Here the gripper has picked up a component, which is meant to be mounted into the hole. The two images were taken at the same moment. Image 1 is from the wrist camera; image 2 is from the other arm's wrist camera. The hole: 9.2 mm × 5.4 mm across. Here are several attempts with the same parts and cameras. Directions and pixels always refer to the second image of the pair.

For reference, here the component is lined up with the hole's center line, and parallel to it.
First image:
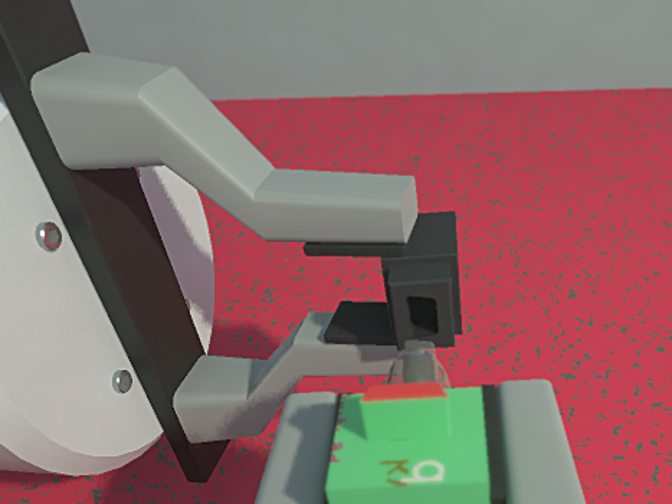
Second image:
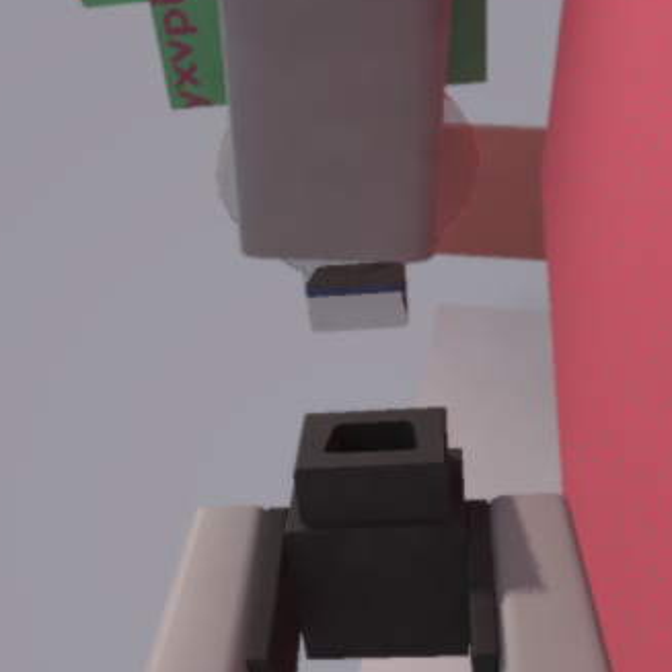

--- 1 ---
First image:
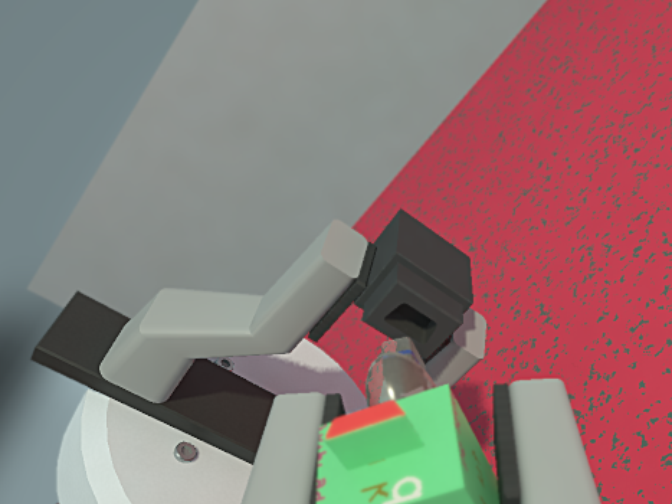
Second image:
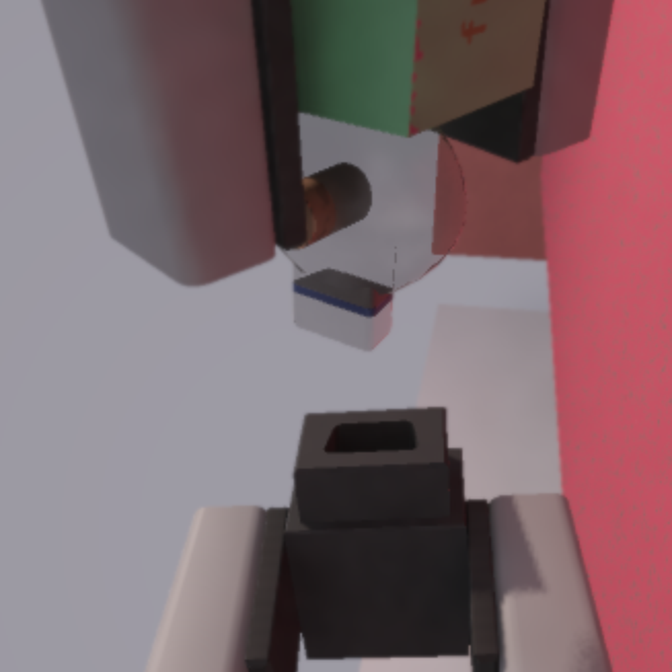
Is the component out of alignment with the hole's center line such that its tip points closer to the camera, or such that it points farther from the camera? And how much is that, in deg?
farther, 1°
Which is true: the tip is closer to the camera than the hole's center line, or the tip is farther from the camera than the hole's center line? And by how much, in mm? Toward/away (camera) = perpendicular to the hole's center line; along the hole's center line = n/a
farther, 0.6 mm
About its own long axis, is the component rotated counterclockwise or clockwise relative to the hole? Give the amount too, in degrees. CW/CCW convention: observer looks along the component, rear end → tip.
clockwise, 32°
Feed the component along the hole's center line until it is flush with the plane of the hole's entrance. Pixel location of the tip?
[356, 435]
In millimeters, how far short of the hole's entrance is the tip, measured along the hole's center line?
11.3 mm

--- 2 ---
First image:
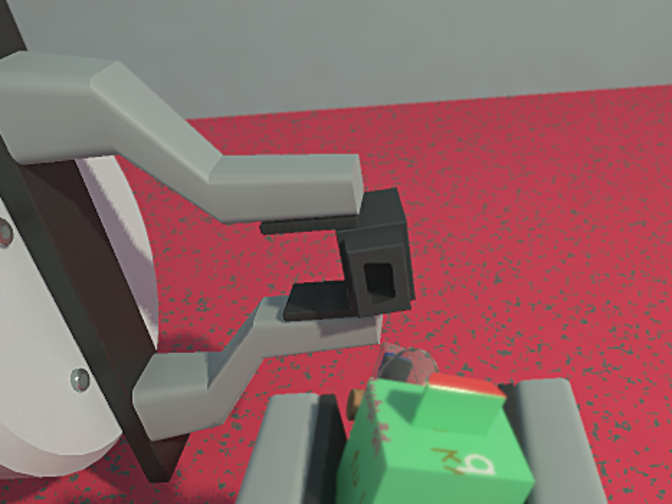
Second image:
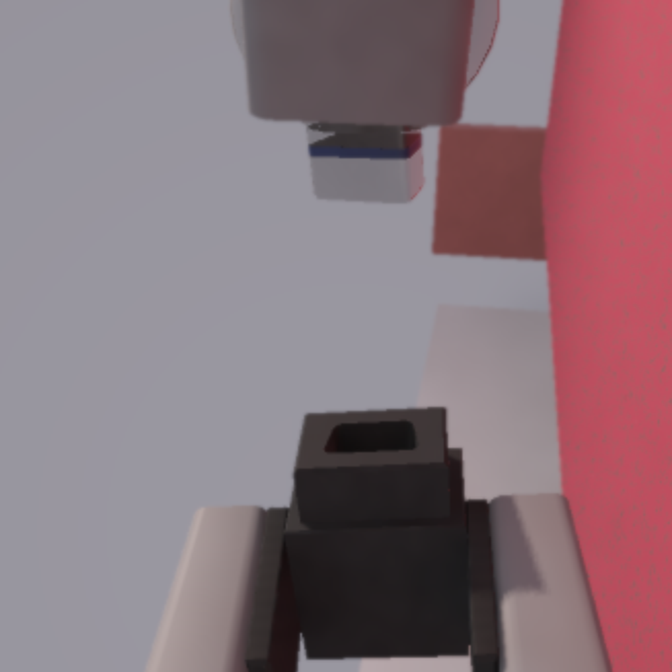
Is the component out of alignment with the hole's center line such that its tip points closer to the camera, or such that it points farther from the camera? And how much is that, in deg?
closer, 3°
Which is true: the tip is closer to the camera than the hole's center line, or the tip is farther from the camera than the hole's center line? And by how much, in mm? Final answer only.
closer, 1.2 mm
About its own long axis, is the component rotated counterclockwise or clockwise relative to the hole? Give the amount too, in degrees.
clockwise, 24°
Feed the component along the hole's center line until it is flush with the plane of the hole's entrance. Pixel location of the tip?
[392, 441]
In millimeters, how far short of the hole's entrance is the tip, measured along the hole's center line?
23.8 mm

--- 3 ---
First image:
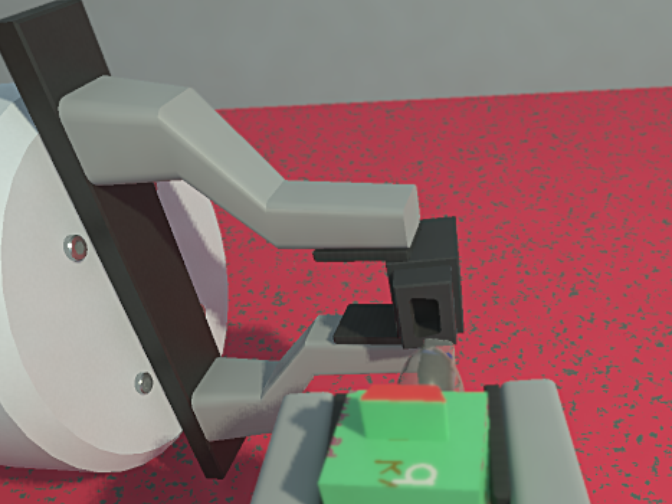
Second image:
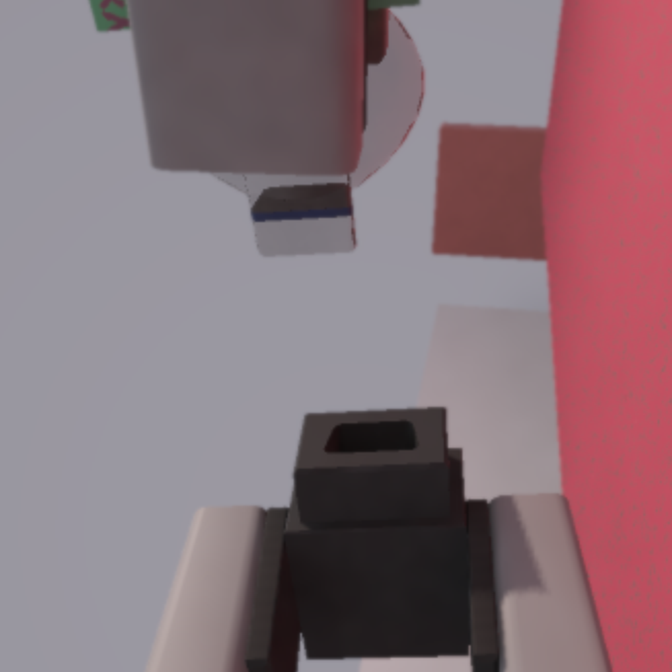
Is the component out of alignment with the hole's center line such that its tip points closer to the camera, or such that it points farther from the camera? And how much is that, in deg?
farther, 7°
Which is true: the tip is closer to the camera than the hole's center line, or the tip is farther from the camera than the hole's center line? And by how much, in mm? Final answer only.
farther, 3.6 mm
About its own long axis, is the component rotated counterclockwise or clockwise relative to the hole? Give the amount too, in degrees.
clockwise, 1°
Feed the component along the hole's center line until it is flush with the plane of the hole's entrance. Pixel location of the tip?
[332, 421]
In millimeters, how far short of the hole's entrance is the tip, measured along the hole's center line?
18.6 mm

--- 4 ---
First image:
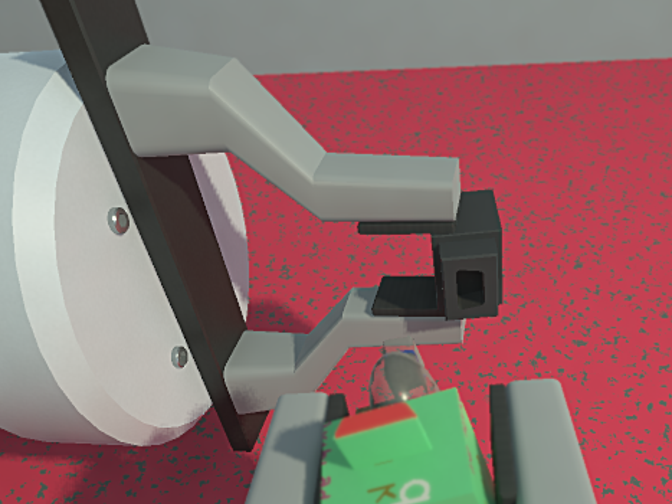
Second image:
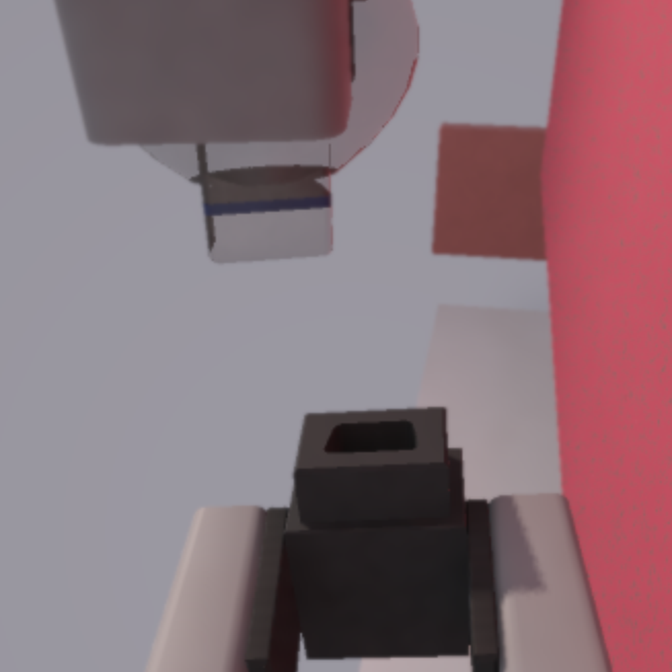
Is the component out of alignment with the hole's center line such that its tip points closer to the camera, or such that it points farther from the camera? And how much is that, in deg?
closer, 3°
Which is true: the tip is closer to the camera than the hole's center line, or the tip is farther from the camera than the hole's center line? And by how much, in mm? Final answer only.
closer, 11.8 mm
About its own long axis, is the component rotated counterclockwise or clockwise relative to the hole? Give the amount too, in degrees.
counterclockwise, 12°
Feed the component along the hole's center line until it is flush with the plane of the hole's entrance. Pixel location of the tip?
[311, 516]
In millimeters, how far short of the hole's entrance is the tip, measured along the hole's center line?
24.1 mm
